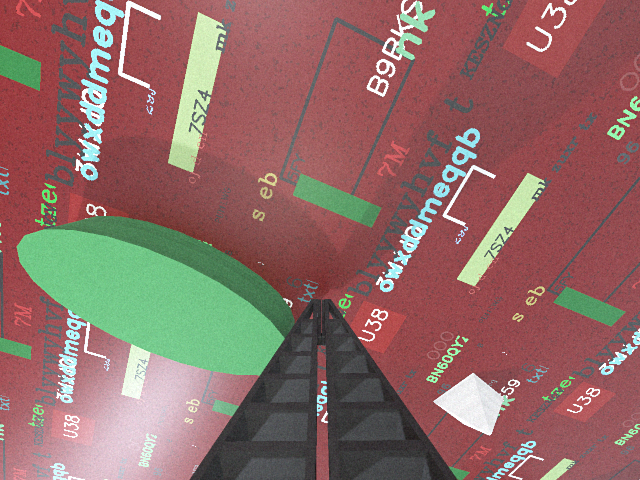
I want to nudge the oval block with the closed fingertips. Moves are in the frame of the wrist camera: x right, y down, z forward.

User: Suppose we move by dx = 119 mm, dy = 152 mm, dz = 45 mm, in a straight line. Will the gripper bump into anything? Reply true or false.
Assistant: false
